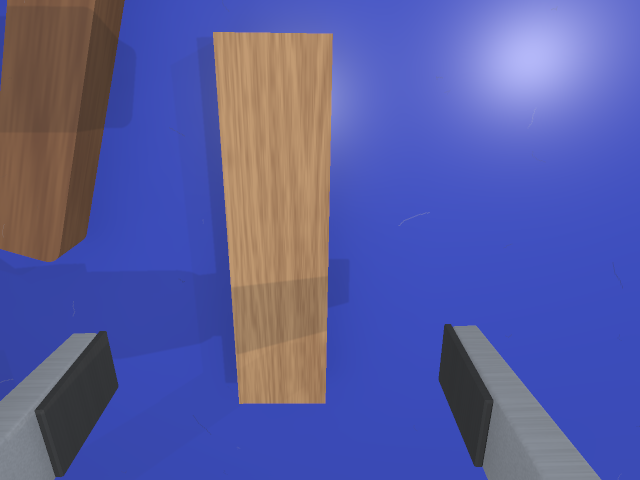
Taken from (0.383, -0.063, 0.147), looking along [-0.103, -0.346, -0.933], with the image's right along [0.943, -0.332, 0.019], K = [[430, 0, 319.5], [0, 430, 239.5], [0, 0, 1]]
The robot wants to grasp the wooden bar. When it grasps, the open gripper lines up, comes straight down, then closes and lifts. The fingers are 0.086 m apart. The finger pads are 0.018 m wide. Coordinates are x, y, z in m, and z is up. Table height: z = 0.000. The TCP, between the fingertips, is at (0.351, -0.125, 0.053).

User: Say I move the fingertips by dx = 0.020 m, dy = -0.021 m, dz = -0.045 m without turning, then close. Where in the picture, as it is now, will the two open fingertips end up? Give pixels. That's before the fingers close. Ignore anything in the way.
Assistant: (241, 312) and (470, 307)

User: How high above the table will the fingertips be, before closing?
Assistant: 0.007 m

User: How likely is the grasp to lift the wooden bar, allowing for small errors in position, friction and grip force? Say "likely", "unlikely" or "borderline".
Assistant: borderline

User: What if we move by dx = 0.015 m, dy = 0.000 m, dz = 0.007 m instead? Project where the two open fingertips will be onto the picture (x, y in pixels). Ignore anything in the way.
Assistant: (157, 358) and (509, 350)
